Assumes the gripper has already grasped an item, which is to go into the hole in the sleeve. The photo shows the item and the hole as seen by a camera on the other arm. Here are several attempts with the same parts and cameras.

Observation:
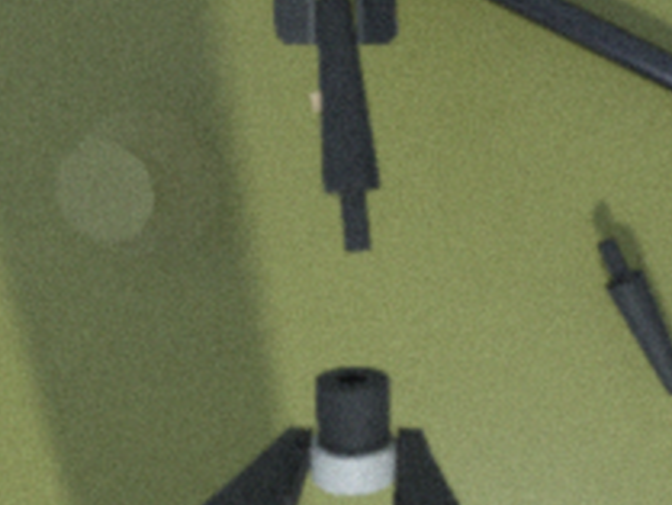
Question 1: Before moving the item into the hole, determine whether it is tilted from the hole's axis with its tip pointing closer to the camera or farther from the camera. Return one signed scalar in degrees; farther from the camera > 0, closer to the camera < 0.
-13
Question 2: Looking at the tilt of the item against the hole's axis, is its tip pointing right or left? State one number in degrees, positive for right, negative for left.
5
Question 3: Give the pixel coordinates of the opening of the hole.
x=352, y=378
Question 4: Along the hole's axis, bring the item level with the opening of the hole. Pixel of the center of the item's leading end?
x=360, y=372

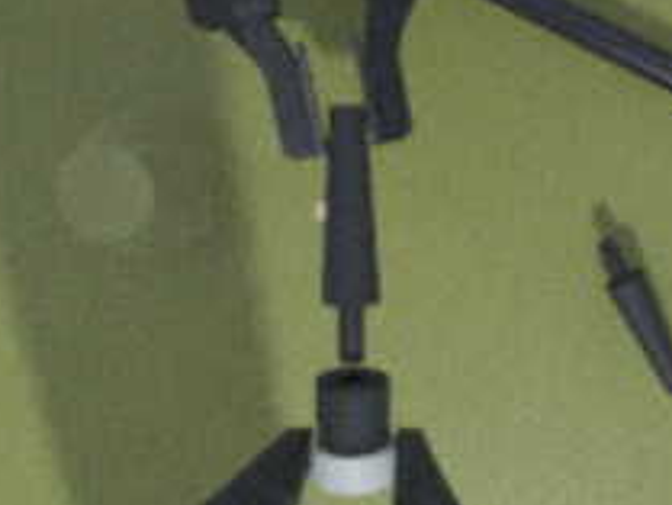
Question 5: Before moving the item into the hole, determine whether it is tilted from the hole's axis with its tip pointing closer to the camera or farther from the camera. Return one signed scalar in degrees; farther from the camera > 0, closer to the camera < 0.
0
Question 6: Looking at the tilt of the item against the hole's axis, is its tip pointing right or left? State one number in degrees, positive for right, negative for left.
0
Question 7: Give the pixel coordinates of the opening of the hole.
x=352, y=378
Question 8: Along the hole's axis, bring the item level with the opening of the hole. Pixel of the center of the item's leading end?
x=352, y=378

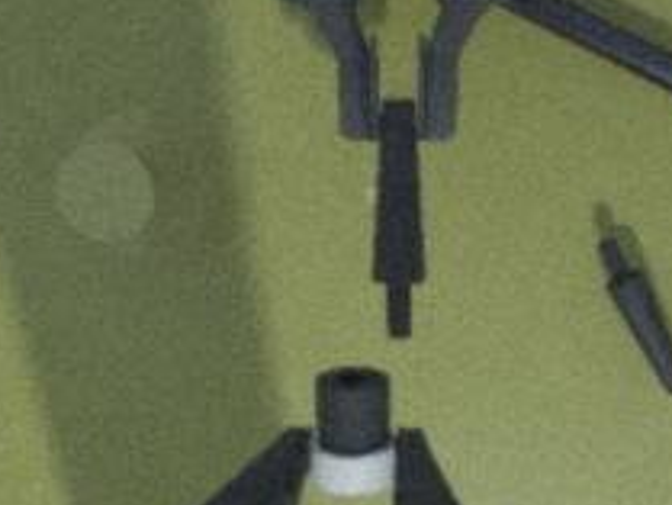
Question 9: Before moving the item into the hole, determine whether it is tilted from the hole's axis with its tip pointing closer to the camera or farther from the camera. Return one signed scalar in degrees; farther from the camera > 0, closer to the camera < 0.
-2
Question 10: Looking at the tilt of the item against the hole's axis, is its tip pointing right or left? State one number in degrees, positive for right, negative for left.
0
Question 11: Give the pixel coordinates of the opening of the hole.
x=352, y=378
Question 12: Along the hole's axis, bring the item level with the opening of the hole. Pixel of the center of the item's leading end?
x=399, y=358

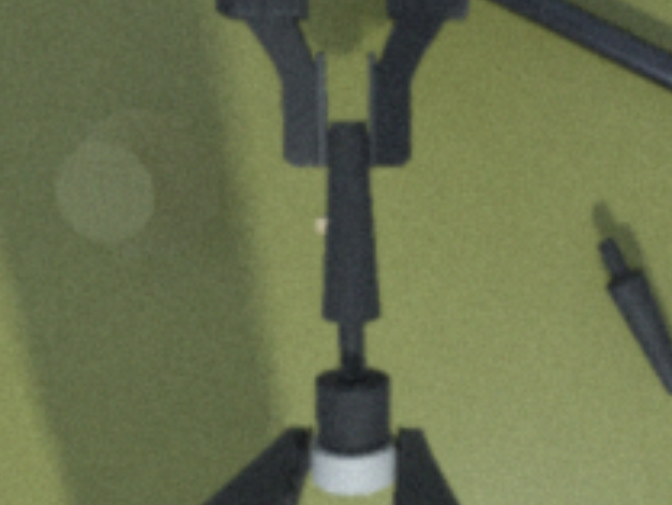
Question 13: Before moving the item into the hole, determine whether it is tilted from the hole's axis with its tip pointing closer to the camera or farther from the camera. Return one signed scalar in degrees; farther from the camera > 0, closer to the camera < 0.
0
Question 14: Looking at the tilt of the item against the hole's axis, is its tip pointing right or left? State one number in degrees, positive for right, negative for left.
0
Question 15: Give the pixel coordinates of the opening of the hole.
x=352, y=378
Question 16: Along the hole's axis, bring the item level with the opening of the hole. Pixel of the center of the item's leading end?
x=352, y=378

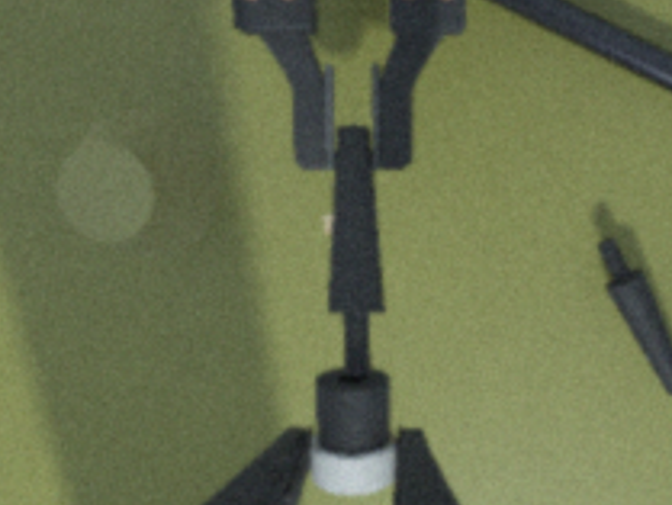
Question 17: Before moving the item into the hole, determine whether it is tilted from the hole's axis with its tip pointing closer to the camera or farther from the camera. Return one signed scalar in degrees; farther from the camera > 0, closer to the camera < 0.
-16
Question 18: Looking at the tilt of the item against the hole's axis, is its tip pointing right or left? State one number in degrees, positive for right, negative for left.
0
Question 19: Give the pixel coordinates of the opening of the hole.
x=352, y=378
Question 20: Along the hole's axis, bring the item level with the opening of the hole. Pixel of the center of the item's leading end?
x=357, y=378

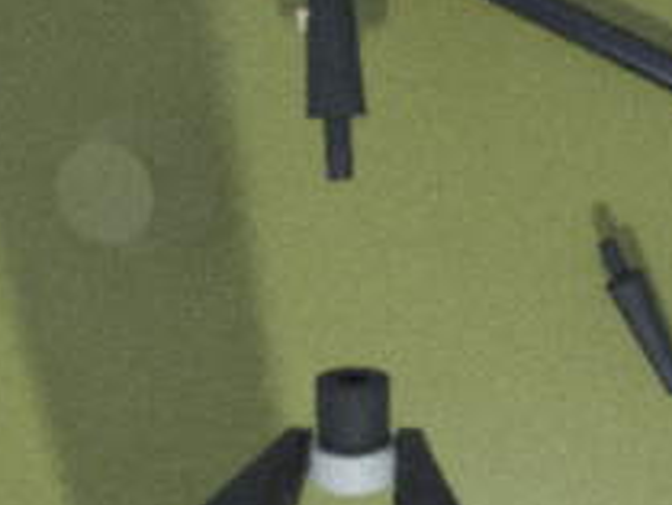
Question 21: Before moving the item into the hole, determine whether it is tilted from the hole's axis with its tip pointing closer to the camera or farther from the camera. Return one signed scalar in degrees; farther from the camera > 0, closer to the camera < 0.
-5
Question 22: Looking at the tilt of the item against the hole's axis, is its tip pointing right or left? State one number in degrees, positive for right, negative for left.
2
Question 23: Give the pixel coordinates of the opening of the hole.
x=352, y=378
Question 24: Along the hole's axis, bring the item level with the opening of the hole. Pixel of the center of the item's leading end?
x=344, y=373

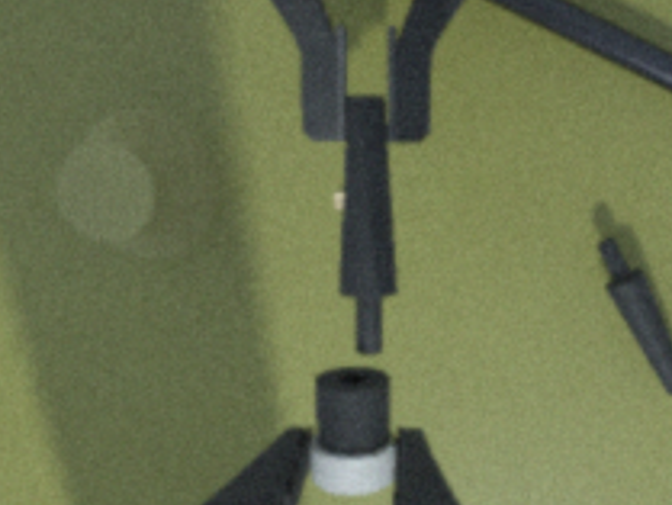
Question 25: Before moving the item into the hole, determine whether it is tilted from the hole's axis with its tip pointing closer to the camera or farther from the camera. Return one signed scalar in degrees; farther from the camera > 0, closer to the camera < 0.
0
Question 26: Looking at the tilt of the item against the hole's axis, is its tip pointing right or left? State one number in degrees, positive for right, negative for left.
0
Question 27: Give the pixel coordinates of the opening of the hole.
x=352, y=378
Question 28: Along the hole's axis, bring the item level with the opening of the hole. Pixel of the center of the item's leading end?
x=369, y=376

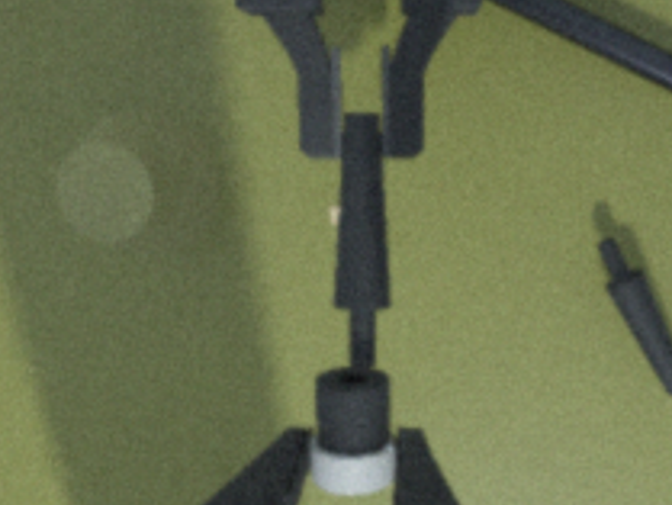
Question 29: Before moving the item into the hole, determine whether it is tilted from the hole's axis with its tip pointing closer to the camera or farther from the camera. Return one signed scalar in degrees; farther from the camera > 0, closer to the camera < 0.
-3
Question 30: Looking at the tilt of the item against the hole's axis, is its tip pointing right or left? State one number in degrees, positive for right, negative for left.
-1
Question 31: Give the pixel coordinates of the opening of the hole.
x=352, y=378
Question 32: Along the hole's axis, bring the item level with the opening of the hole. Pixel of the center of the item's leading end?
x=362, y=374
